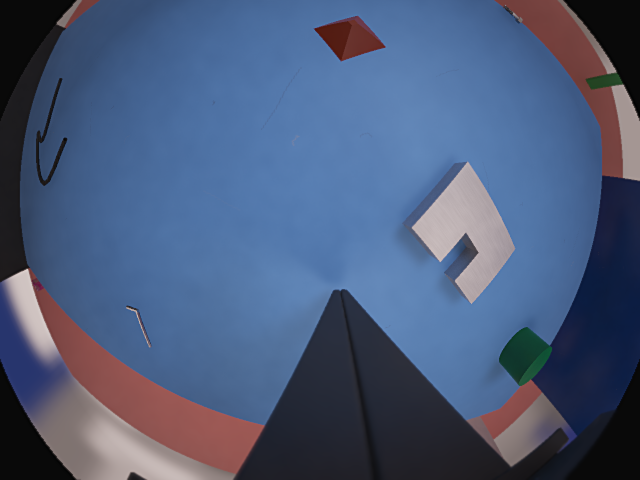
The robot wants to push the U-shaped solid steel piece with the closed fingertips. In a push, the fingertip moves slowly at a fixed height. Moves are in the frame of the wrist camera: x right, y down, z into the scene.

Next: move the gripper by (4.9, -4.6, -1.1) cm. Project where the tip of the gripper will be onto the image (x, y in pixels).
(434, 206)

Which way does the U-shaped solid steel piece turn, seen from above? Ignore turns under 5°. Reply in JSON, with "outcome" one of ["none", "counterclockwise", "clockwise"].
{"outcome": "clockwise"}
